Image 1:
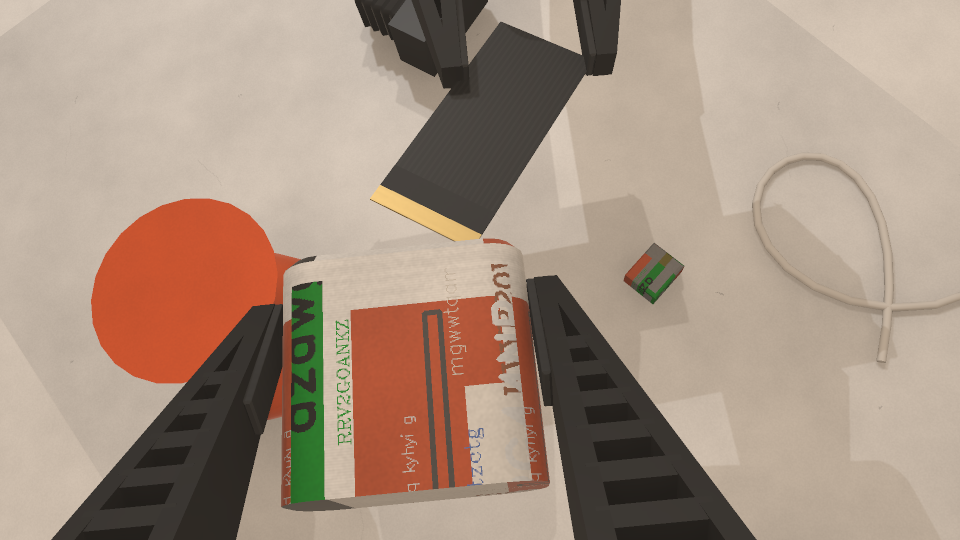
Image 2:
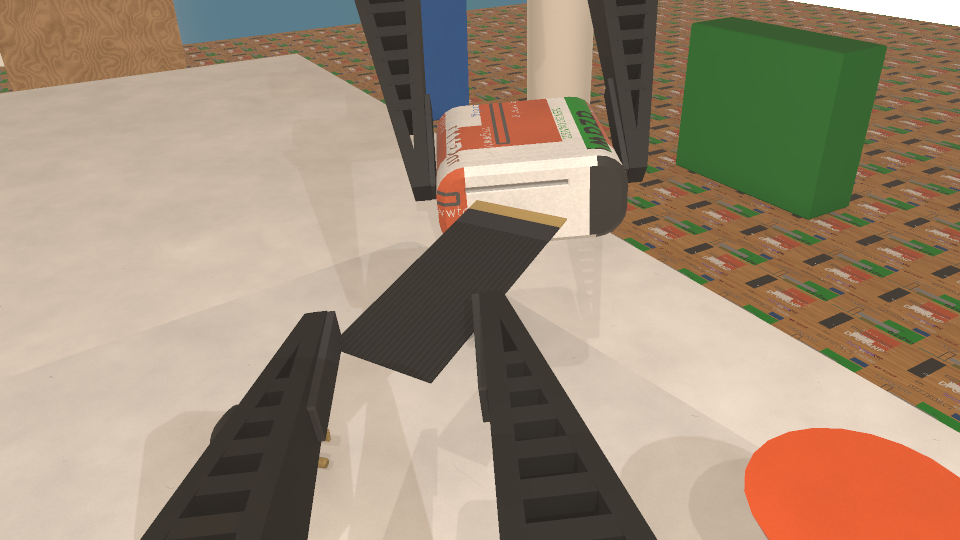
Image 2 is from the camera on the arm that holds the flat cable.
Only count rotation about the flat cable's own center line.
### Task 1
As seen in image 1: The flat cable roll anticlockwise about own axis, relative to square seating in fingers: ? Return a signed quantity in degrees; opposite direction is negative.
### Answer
-2
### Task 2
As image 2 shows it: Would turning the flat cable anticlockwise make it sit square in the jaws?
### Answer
No
